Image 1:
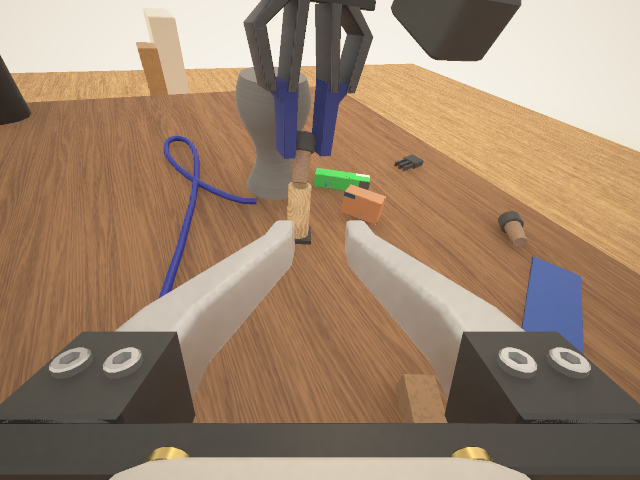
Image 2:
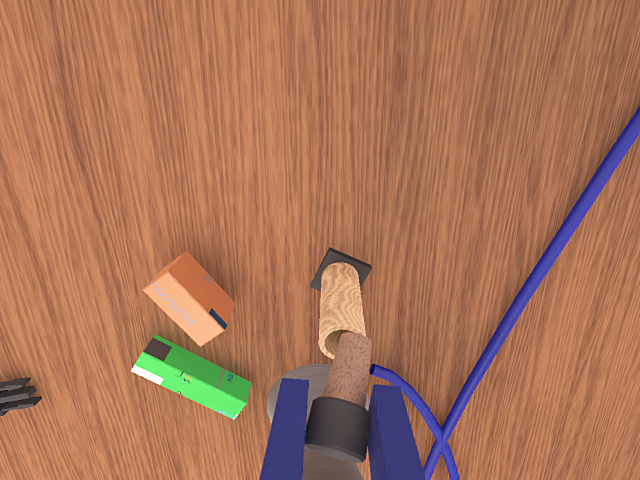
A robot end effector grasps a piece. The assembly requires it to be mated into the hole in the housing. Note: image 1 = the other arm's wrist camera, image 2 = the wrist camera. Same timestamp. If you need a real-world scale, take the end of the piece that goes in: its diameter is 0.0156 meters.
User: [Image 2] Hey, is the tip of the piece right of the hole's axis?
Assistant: Yes
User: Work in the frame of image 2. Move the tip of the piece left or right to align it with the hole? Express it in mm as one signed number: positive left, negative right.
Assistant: 5.8
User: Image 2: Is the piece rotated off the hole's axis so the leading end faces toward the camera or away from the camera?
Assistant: Toward
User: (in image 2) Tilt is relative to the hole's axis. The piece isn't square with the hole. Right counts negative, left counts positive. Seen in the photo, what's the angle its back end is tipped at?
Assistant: 15°
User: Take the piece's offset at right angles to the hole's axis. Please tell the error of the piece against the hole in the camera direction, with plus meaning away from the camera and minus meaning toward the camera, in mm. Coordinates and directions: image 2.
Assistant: -8.6 mm
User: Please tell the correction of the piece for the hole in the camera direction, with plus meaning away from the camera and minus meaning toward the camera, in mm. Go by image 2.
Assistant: +8.6 mm
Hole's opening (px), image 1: (300, 185)
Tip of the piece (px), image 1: (299, 182)
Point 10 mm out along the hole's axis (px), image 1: (300, 174)
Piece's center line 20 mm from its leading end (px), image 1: (301, 159)
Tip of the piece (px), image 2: (356, 339)
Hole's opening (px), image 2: (342, 343)
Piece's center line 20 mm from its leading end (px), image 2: (345, 389)
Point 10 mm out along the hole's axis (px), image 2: (343, 361)
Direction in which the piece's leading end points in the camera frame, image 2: [0.25, -0.76, 0.60]
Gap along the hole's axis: 6.9 mm
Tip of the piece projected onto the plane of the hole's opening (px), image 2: (355, 327)
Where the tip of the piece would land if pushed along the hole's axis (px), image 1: (299, 190)
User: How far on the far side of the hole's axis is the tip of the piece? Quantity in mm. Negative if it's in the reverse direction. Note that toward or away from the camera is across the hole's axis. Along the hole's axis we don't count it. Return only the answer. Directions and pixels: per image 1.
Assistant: -10.3
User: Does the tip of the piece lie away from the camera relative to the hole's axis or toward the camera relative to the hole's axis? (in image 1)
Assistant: Toward
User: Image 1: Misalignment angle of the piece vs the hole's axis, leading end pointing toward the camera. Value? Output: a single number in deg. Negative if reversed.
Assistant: 27
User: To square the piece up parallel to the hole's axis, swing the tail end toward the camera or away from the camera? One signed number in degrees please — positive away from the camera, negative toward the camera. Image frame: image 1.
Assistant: -27
